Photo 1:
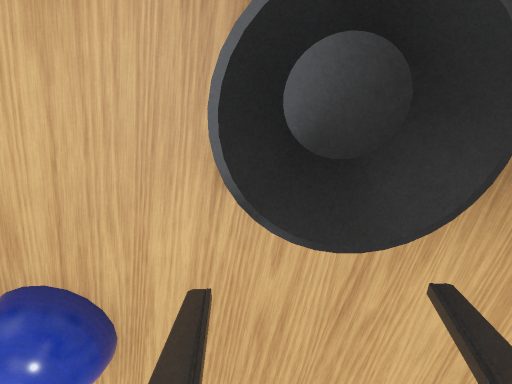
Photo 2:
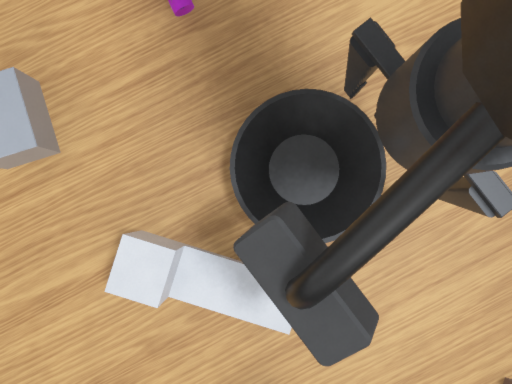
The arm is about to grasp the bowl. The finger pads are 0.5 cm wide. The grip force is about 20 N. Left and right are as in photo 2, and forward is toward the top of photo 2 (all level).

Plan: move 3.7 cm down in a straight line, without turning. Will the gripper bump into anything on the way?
Yes.
